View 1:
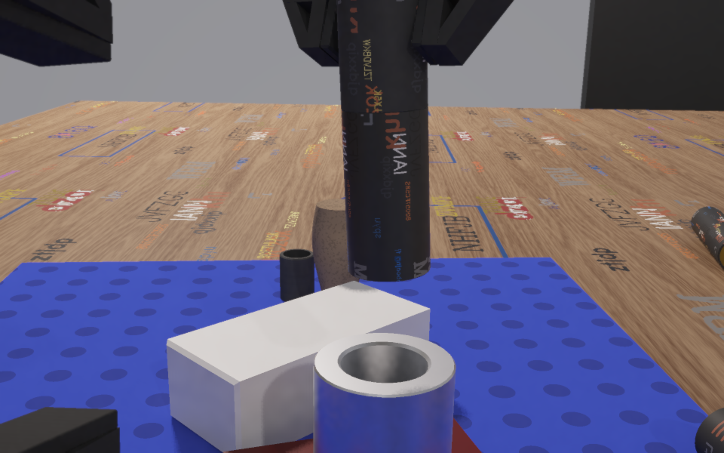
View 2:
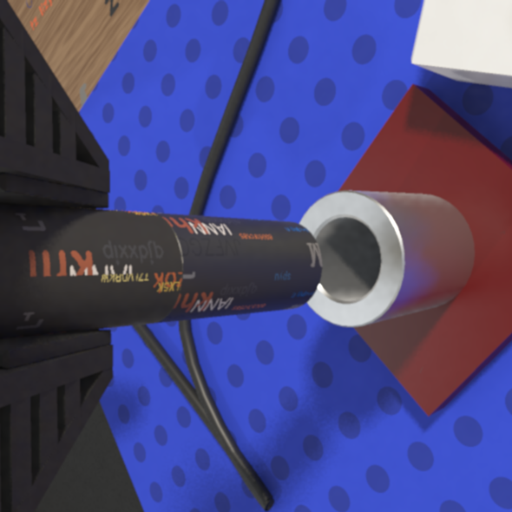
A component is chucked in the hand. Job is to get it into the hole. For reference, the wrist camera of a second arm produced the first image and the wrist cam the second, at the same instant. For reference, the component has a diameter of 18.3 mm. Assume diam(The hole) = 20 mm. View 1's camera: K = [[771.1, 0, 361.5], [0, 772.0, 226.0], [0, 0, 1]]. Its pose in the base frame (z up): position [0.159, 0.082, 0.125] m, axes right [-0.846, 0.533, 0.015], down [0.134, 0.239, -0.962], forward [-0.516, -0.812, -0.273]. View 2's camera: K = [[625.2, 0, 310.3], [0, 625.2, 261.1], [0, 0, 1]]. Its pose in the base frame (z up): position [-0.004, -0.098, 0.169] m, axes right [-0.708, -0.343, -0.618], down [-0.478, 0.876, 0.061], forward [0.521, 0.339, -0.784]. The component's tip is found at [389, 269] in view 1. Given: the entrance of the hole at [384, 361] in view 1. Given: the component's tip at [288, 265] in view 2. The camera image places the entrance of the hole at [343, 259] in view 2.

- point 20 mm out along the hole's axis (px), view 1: [386, 278]
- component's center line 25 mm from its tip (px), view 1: [385, 158]
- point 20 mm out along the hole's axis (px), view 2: [289, 264]
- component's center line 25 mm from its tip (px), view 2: [196, 267]
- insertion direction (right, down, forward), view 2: [0.62, -0.06, 0.78]
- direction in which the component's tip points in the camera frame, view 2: [0.63, -0.01, 0.78]
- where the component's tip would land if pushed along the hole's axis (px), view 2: [348, 259]
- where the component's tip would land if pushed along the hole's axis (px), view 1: [386, 359]
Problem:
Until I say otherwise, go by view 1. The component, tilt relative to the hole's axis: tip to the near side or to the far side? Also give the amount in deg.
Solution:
1° to the near side
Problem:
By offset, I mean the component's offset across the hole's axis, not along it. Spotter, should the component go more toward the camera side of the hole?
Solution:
Yes
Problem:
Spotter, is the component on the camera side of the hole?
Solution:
No
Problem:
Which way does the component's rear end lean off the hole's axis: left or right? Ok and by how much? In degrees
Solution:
3° left
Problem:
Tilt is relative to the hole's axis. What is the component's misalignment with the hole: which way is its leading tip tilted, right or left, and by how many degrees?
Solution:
Right, 3 degrees
